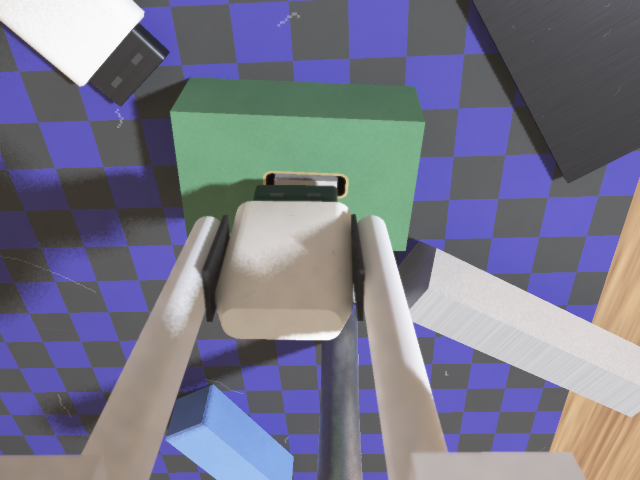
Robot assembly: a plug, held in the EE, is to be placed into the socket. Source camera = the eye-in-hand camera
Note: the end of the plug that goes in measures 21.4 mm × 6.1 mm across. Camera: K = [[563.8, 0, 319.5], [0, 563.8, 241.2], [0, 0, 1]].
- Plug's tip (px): (296, 194)
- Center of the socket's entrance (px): (305, 184)
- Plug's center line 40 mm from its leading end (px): (284, 297)
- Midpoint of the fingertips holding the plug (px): (290, 236)
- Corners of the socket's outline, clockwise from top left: (265, 172), (346, 176), (344, 196), (266, 193)
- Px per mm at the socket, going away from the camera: 3.2
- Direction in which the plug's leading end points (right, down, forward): [0.03, -0.59, 0.80]
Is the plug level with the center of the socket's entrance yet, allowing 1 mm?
No
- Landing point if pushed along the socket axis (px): (298, 182)
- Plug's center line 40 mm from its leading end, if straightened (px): (284, 297)
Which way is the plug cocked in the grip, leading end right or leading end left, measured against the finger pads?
Right
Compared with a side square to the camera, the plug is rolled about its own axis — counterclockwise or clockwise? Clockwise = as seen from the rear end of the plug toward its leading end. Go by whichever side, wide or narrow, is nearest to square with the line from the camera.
Counterclockwise
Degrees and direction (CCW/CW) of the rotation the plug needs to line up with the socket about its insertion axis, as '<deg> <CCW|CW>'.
2 CW
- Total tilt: 0°
